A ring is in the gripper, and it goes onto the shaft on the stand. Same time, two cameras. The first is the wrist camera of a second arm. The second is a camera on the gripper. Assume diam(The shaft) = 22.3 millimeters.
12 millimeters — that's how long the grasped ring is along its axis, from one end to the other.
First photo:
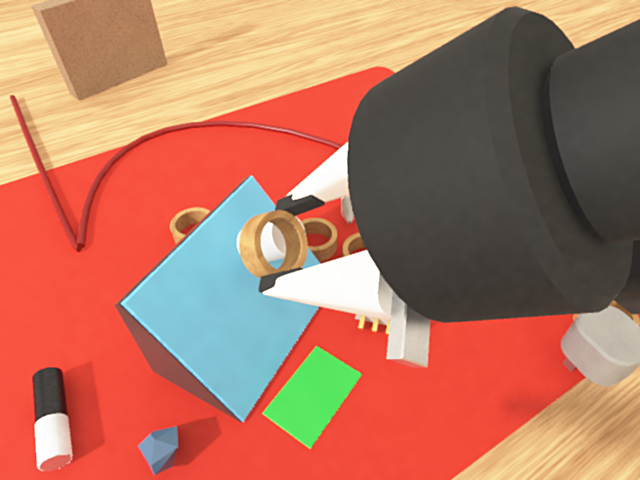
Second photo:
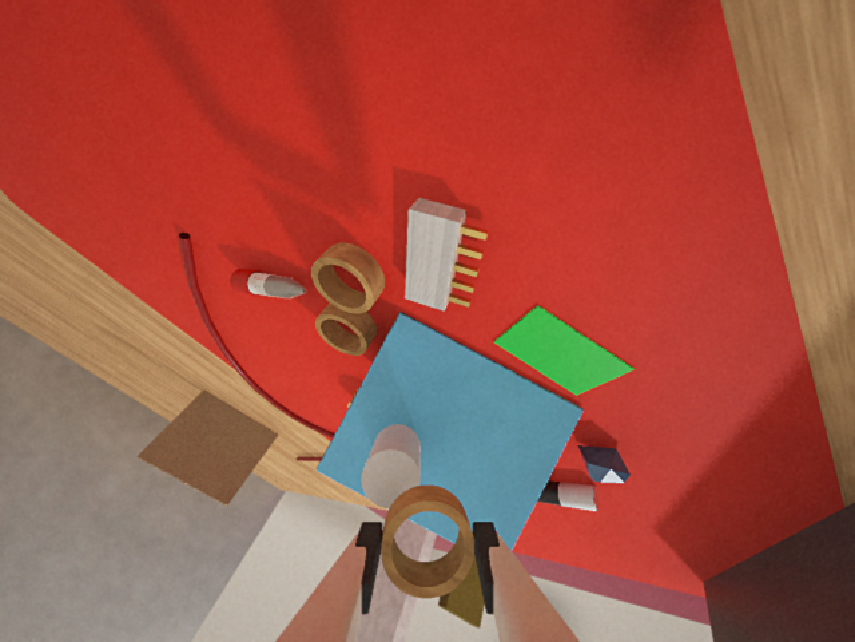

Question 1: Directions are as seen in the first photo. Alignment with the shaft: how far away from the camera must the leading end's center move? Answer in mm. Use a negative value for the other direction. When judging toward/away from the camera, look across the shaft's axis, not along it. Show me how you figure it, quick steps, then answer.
The first photo: leading end at (266, 246), shaft at (289, 234)
The second photo: leading end at (426, 527), shaft at (390, 479)
Let g be the gap along the axis, d the offset away from the first photo's camera, and s the offset downward in the first photo
s ≈ 2.7 mm
In the first photo it looks -12.1 mm out along the axis: 0.65 g + 0.76 d - 0.01 s = -12.1
In the second photo it looks 13.2 mm out along the axis: 0.44 g - 0.63 d - 0.64 s = 13.2
Solving: g = 5.0 mm, d = -20.2 mm
Final answer: 20.2

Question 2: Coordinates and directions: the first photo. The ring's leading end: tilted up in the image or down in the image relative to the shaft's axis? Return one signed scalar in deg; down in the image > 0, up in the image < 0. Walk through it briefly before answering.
Leading end at (266, 246)
10 mm back along its center line: (279, 244)
If it were straight, that would be at (279, 243)
The difference has a component of 1.3 px down in the image
At about 2.2 px/mm, that's 1.3 / 2.2 = 0.6 mm
Its back end leans asin(0.6 / 10) = 3° that way, so its leading end points up in the image
Final answer: -3
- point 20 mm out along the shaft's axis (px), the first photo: (315, 226)
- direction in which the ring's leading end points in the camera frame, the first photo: [-0.69, 0.12, 0.71]
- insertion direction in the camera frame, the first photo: [-0.67, 0.17, 0.72]
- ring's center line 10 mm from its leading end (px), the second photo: (427, 545)
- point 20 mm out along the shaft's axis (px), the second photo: (384, 509)
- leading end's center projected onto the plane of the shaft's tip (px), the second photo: (426, 519)
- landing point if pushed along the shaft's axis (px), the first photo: (259, 248)

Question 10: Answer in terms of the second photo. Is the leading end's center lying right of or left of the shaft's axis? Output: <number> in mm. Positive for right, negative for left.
14.7
